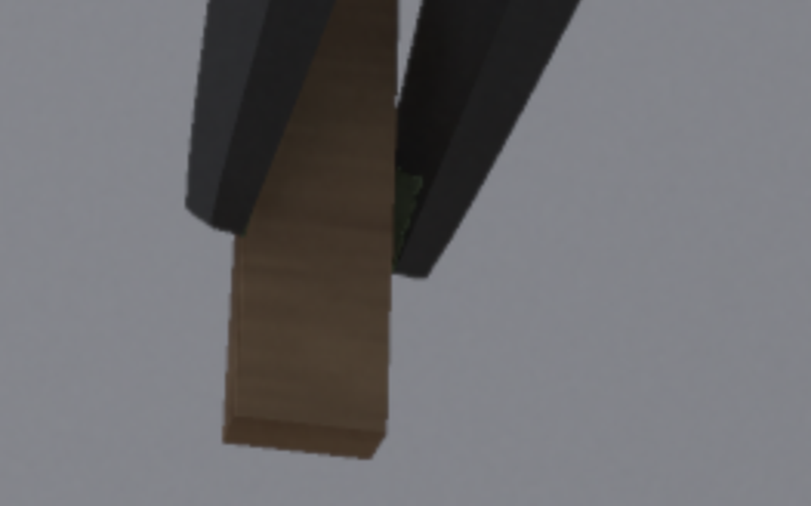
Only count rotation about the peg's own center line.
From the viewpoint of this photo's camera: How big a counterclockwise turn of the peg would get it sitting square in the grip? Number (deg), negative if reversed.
-16.7

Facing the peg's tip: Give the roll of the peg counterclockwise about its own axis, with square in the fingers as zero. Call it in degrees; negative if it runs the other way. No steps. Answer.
+16.7

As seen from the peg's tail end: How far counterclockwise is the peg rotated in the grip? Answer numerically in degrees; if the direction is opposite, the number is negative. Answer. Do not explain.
-16.7

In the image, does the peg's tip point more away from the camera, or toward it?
toward
